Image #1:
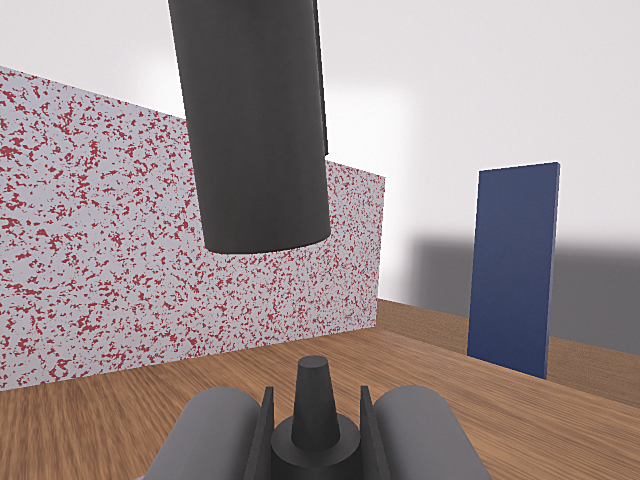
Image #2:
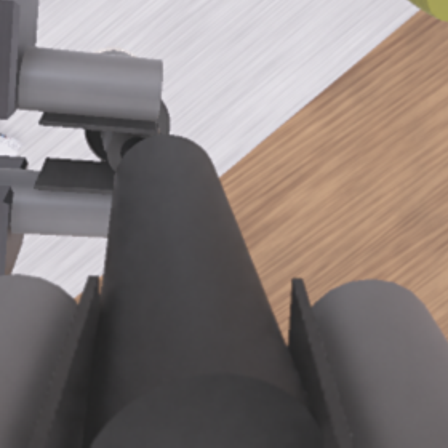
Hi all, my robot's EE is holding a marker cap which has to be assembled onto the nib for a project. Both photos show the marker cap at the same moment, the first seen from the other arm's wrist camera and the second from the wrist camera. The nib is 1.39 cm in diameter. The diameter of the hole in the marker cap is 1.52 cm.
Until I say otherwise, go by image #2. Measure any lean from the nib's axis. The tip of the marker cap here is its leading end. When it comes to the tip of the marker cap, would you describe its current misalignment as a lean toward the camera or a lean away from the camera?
Away
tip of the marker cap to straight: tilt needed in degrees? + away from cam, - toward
-6°
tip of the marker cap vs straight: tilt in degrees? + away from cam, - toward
+6°
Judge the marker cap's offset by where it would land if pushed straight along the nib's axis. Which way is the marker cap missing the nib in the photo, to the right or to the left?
It's missing it to the right.
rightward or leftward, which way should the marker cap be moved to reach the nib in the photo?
leftward
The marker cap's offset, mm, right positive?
3.2 mm
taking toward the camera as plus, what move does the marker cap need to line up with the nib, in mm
-4.5 mm
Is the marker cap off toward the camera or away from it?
toward
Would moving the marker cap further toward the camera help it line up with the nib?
No
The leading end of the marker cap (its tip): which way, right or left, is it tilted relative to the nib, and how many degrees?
Right, 6°
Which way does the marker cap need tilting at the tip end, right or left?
Left
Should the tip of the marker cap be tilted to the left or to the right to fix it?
The tip should be tilted to the left.
